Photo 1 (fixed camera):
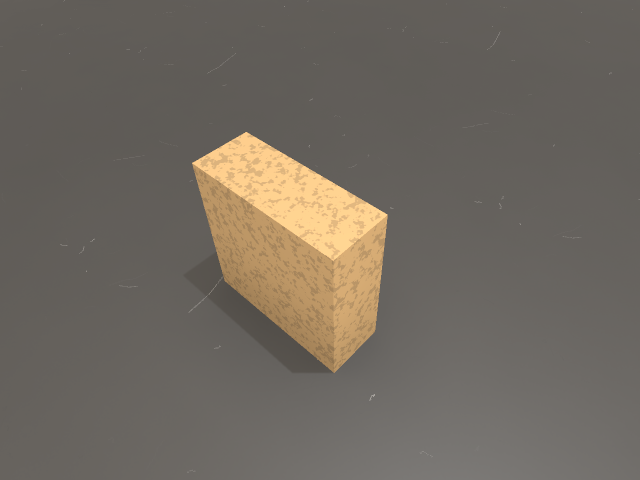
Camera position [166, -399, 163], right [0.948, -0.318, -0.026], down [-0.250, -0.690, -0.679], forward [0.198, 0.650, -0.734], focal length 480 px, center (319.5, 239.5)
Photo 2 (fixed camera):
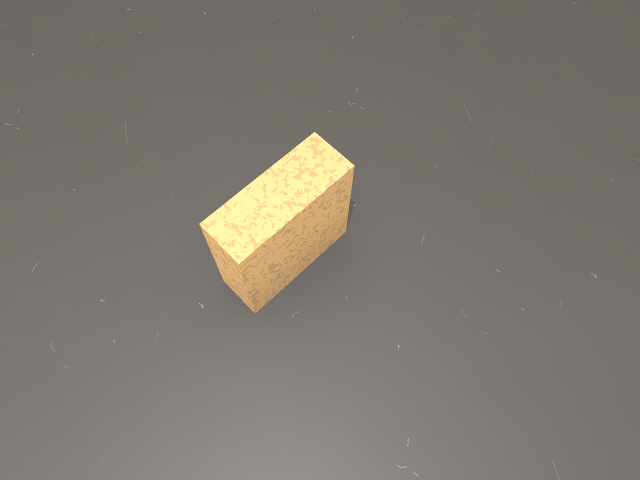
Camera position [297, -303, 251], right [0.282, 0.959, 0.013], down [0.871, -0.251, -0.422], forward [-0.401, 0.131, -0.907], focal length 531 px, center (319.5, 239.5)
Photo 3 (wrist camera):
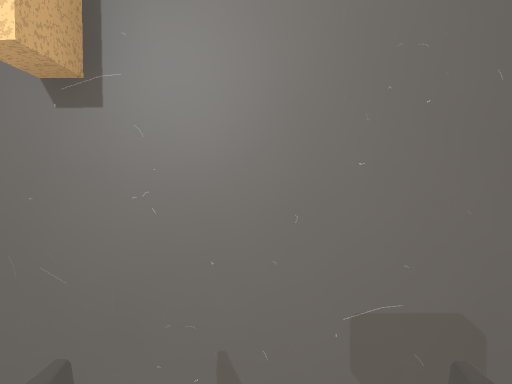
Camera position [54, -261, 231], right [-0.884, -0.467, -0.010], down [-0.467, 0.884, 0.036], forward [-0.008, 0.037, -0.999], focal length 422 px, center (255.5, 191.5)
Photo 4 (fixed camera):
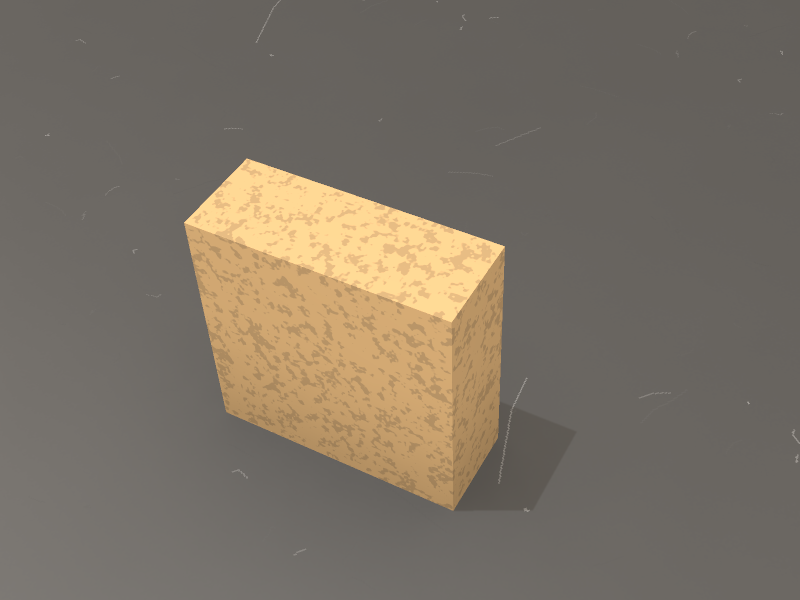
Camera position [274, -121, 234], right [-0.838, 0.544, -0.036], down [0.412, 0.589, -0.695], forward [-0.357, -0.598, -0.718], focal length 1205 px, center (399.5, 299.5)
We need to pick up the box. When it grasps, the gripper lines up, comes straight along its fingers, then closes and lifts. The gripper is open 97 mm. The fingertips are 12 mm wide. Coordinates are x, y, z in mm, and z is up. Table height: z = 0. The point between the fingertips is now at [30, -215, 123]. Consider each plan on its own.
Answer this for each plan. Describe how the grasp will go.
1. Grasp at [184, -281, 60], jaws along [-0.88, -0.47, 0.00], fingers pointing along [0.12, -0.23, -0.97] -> It's held firmly, and lifts cleanly.
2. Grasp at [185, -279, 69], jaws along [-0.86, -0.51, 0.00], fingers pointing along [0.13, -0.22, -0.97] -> The fingers miss it, and close on air.
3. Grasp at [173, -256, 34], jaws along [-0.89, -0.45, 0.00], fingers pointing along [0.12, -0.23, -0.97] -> It's held firmly, and lifts cleanly.
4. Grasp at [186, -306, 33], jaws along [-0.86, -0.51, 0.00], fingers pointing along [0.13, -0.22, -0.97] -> It's held firmly, and lifts cleanly.
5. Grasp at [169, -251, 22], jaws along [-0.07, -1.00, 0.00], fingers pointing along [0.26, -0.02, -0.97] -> A finger catches its edge, and pushes it aside.
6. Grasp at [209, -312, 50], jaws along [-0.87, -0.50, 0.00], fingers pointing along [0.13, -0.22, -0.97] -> It's held firmly, and lifts cleanly.
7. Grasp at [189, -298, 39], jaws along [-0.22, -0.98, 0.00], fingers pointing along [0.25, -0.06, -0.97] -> It's held firmly, and lifts cleanly.
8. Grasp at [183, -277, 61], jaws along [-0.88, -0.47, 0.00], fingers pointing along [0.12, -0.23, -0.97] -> It's held firmly, and lifts cleanly.
